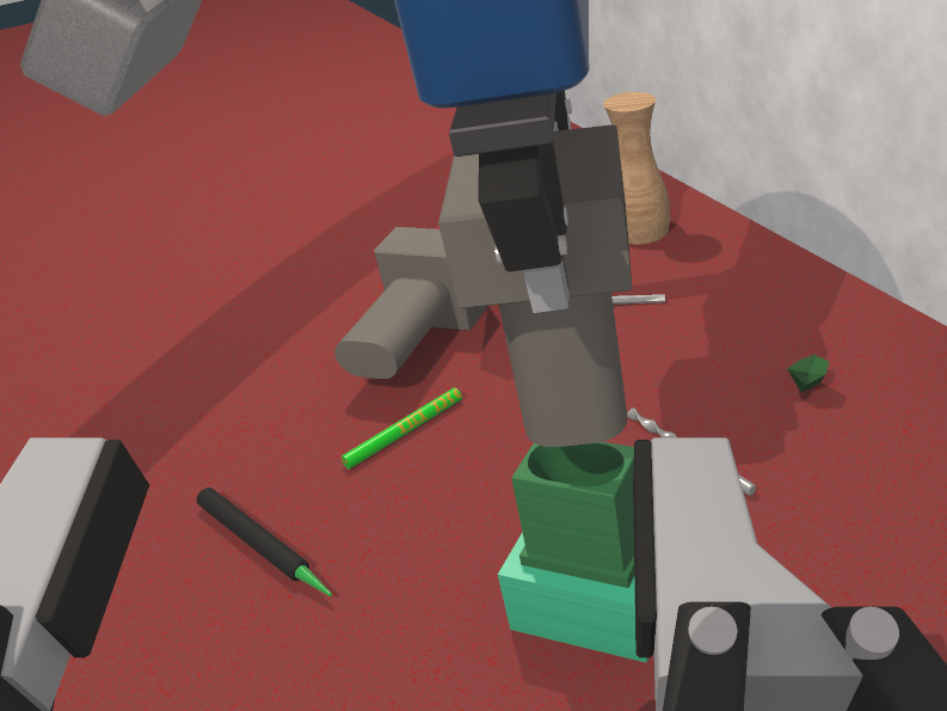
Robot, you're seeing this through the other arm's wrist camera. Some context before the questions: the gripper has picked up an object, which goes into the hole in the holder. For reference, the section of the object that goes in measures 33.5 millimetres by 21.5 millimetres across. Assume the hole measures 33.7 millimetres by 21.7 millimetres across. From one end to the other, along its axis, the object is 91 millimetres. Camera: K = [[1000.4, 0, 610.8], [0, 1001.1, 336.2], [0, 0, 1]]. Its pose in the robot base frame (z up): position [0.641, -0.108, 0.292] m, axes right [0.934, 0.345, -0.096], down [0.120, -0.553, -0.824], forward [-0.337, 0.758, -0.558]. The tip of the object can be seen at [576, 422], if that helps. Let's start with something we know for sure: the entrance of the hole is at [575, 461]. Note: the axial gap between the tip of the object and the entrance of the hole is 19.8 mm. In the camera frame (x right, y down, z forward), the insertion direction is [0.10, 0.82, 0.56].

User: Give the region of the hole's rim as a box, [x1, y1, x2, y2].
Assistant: [528, 438, 623, 486]
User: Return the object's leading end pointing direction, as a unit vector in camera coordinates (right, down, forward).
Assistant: [0.11, 0.81, 0.58]
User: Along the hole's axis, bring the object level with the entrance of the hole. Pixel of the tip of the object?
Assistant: [583, 468]
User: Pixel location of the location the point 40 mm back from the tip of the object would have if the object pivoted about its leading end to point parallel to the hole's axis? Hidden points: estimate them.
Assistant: [560, 319]
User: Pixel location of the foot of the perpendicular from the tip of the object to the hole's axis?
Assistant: [568, 415]
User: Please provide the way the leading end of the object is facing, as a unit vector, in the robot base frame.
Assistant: [0.00, 0.03, -1.00]
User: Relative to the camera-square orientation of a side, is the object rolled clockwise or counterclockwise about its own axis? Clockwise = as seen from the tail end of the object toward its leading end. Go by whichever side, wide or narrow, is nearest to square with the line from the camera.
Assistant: Clockwise
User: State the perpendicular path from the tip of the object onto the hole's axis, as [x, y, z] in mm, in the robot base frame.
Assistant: [-3.8, 2.7, 0.0]
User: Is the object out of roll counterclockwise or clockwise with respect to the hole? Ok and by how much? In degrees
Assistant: Counterclockwise, 22°
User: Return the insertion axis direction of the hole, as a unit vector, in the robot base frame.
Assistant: [0.00, 0.00, -1.00]
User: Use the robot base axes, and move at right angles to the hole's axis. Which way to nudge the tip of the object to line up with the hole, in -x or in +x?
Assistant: -x
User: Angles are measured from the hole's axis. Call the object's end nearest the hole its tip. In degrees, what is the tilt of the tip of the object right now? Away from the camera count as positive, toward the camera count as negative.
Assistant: +2°
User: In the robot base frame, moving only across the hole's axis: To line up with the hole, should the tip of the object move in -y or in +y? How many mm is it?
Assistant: +y, 3 mm
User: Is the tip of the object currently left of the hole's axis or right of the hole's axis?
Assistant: Right
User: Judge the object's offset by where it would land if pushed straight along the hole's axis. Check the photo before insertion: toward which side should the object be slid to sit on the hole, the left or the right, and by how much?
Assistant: The left, 2 mm
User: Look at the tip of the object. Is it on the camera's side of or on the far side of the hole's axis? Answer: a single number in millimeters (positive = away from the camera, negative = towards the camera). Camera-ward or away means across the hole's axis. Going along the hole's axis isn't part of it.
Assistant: -4
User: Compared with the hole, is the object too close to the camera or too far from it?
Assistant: Too close
